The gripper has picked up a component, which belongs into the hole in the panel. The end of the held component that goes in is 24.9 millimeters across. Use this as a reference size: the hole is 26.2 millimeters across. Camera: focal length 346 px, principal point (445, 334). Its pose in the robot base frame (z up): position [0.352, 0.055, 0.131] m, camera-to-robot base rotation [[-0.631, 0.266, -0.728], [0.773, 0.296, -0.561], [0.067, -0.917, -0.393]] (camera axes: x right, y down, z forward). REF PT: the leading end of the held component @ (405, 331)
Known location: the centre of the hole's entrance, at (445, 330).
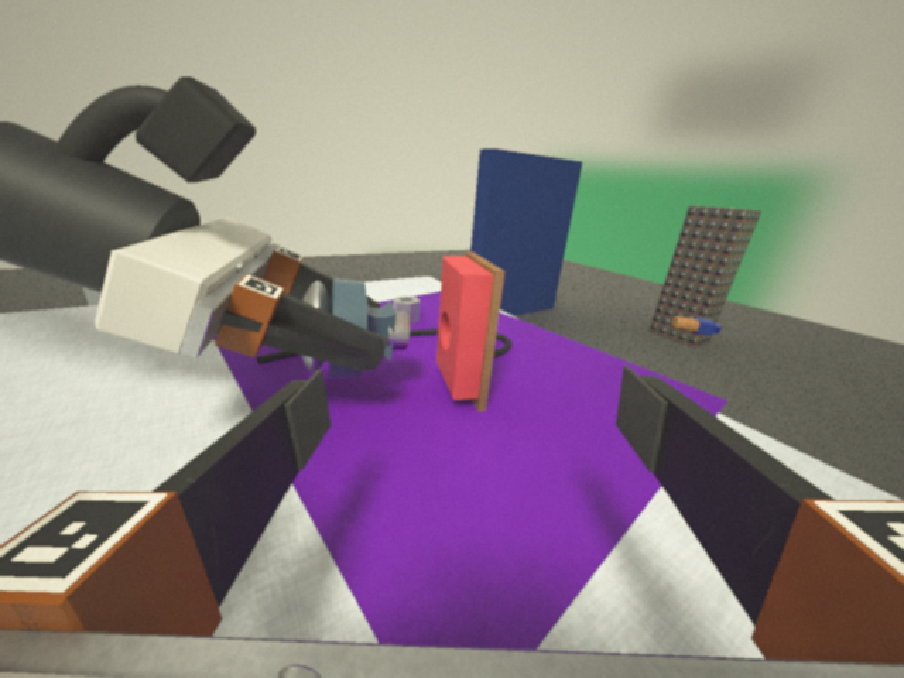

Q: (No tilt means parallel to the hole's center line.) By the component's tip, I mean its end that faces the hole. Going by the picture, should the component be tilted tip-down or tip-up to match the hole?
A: tip-up
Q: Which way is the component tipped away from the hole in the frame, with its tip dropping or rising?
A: dropping
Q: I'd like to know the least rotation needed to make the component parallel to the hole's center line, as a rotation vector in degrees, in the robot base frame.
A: [4, 5, -4]
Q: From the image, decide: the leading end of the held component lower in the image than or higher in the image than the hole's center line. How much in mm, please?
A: 0.7 mm higher
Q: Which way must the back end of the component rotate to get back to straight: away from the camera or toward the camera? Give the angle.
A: Away from the camera, 5.9°
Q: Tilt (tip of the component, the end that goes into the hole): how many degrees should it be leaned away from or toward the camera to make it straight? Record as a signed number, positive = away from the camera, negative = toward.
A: -5.9°
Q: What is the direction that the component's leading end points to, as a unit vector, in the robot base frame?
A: [-0.83, 0.55, -0.11]
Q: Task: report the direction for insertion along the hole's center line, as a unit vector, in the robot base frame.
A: [-0.80, 0.60, 0.00]
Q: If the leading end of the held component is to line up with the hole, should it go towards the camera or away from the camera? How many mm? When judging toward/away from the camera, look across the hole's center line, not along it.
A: Can't tell exactly from this view: somewhere between 1.0 mm towards and 16.0 mm away. A closer look or another angle would help.
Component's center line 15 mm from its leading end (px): (382, 330)
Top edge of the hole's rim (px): (444, 311)
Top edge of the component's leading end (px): (406, 312)
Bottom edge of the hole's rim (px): (445, 350)
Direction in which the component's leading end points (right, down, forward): [0.94, 0.04, 0.34]
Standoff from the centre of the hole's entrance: 26.6 mm
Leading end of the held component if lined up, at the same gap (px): (405, 332)
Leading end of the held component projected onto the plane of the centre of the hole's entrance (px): (445, 329)
